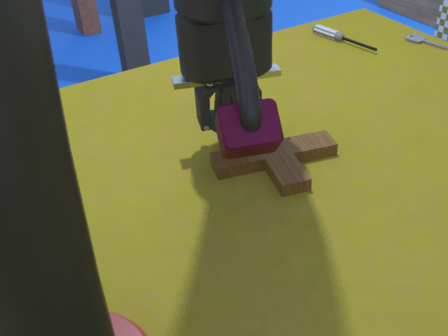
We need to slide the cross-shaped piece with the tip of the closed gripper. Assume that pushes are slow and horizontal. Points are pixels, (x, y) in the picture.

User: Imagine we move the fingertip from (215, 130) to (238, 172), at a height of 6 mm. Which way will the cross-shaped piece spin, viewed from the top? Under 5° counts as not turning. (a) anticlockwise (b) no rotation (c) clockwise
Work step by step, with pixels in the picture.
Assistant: In the picture, it goes mostly down.
The center of mass is at (274, 154).
The push's line passes left of the center of mass.
Pushing down, left of the center of mass, turns it counterclockwise.
Answer: a
